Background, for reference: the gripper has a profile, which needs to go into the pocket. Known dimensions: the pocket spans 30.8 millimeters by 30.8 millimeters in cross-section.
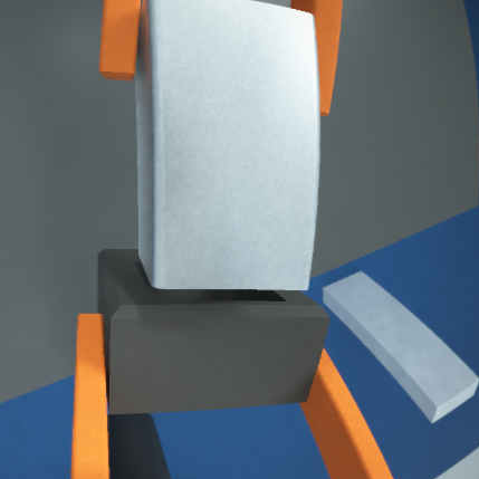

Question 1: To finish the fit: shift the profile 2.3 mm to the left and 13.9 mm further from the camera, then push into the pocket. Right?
No. Twist the profile 3° anticlockwise, as seen from its back end. Then make that move, and push it straight in.
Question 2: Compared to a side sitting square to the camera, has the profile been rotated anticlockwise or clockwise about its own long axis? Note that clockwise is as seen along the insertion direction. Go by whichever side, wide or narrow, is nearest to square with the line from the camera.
anticlockwise
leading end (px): x=215, y=267
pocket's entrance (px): x=204, y=278
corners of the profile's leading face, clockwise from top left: x=137, y=252, x=255, y=254, x=312, y=290, x=152, y=289
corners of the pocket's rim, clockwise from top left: x=134, y=262, x=237, y=263, x=287, y=301, x=154, y=300
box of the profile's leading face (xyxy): [137, 252, 312, 290]
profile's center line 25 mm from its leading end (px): x=219, y=145
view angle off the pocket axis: 74°
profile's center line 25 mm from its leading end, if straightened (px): x=223, y=146
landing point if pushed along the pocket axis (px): x=212, y=298
